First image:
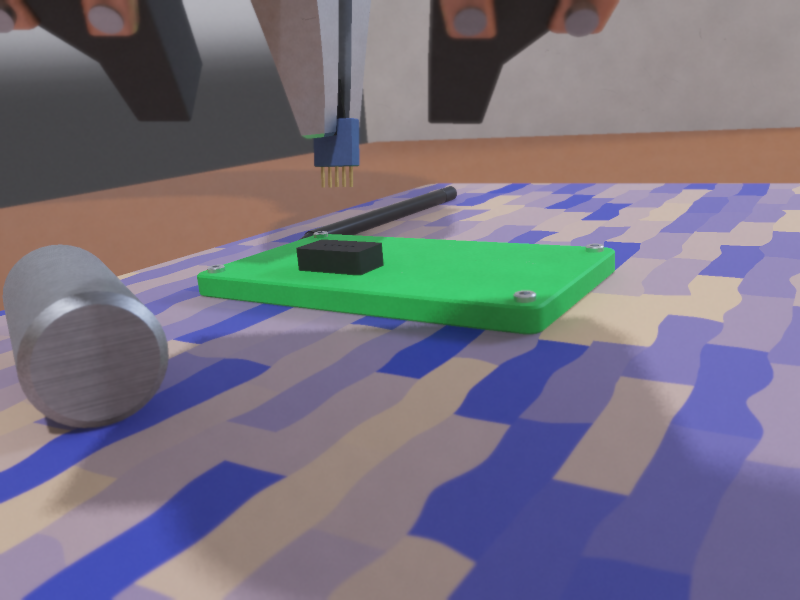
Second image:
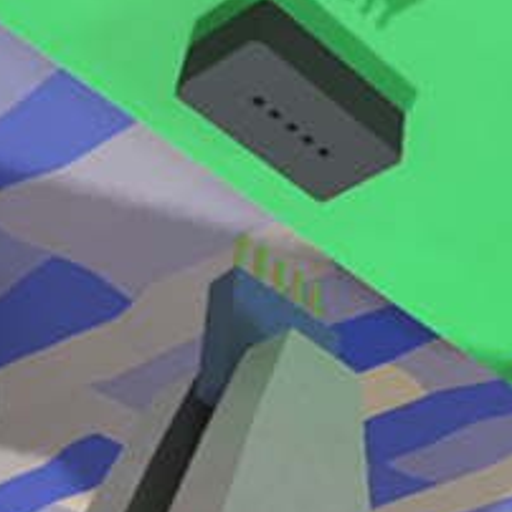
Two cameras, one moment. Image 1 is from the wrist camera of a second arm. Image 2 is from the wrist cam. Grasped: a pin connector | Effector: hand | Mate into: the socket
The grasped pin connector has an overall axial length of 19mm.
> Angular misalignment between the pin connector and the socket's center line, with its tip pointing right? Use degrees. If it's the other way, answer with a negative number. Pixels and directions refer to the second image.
-5
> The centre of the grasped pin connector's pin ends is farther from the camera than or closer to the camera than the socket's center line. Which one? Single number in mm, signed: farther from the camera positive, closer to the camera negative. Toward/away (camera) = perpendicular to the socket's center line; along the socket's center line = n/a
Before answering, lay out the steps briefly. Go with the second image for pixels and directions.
The second image: tip at (278, 260), socket at (291, 127)
The first image: tip at (337, 187), socket at (338, 245)
Let g be the gap along the axis, d the offset away from the second image's camera, and s the offset to the right in the second image
s ≈ 1.2 mm
In the second image it looks 13.2 mm out along the axis: 0.74 g + 0.68 d = 13.2
In the first image it looks 16.9 mm out along the axis: 0.98 g - 0.2 d = 16.9
Solving: g = 17.4 mm, d = 0.5 mm
=> 0.5
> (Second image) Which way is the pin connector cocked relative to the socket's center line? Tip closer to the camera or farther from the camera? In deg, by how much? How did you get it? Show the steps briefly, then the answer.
If it were straight, the pin connector would be seen about 54° from end-on
It's seen about 47° from end-on
Its back end leans 54 - 47 = 7° closer to the camera, so its tip points farther from the camera
=> Farther, 7°
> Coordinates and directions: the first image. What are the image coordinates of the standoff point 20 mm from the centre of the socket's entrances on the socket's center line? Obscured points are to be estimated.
(332, 178)
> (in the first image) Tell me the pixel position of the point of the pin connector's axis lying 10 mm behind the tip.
(336, 152)
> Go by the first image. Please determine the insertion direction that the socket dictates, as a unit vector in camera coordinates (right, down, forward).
[0.08, 0.96, 0.28]
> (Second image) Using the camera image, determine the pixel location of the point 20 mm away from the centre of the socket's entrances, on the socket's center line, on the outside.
(263, 276)
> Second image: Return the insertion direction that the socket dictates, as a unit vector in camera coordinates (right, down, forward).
[0.02, -0.71, 0.71]
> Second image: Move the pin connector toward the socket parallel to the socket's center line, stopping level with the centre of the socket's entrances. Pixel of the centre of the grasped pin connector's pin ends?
(300, 133)
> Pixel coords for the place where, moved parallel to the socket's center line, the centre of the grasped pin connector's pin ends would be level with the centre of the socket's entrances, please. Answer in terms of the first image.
(342, 245)
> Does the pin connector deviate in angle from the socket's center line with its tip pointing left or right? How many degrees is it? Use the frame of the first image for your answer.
Left, 4°
